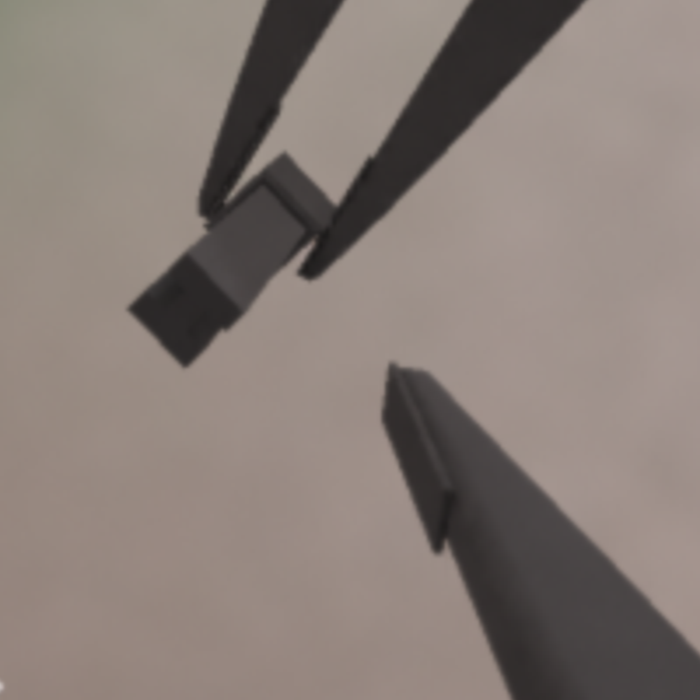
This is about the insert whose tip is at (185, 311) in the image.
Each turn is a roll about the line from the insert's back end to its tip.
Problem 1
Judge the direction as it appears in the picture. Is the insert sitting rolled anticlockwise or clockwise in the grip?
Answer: Clockwise
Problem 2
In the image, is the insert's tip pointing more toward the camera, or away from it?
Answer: Toward
